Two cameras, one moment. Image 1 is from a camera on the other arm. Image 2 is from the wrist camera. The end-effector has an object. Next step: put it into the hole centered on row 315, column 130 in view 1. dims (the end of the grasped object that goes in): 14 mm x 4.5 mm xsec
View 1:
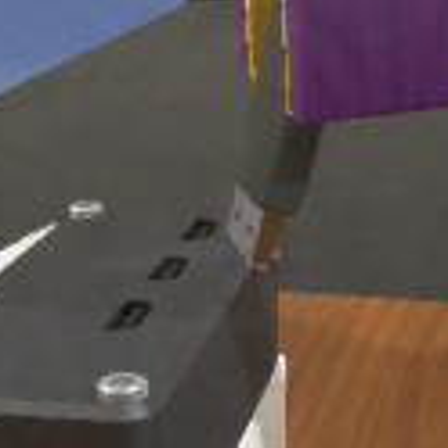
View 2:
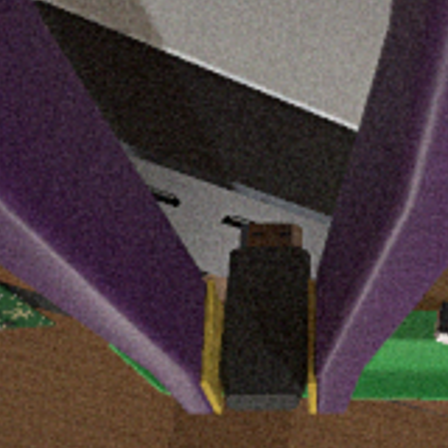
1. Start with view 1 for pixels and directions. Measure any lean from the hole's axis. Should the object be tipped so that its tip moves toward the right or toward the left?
Its tip should move toward the right.
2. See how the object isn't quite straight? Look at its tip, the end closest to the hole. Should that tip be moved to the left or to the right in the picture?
Right
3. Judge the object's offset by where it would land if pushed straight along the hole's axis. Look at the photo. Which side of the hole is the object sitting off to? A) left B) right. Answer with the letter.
B
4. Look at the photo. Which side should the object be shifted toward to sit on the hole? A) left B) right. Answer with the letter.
A
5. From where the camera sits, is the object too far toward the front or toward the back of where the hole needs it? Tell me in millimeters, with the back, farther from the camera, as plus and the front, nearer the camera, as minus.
-3.8 mm
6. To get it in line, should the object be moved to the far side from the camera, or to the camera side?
To the far side from the camera, 3.8 mm.
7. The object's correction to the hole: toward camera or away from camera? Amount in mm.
Away from camera, 3.8 mm.
